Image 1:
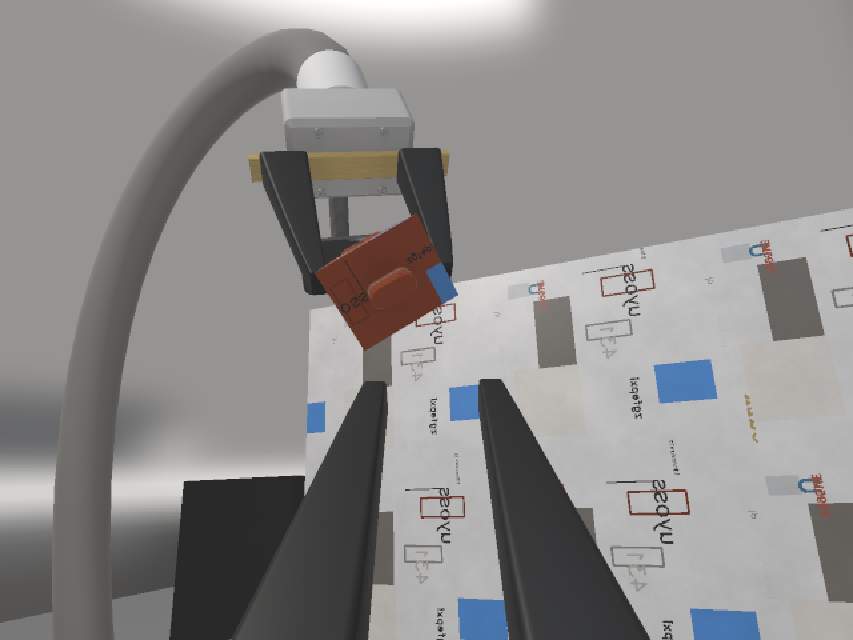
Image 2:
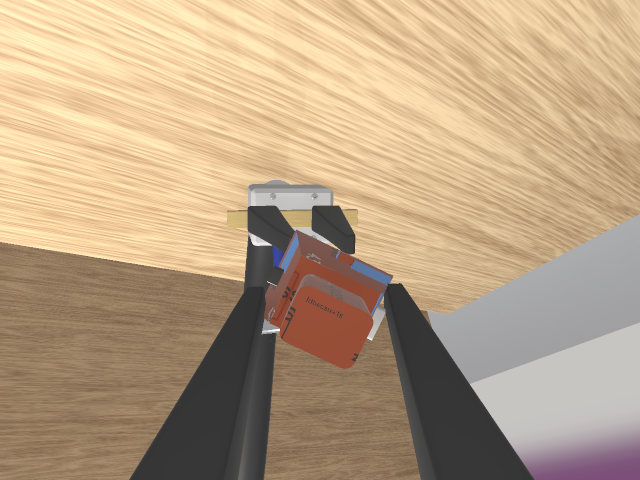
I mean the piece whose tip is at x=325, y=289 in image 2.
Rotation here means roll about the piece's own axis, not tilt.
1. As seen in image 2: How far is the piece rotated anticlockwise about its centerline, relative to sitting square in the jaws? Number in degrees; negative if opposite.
-27
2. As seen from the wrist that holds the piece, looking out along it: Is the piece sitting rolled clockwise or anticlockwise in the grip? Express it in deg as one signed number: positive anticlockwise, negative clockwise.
-27
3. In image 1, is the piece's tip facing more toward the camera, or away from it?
Toward
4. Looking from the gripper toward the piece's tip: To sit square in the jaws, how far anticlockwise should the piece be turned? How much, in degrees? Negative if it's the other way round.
+27
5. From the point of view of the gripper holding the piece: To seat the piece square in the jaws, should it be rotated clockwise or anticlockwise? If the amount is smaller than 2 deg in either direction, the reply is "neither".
Anticlockwise
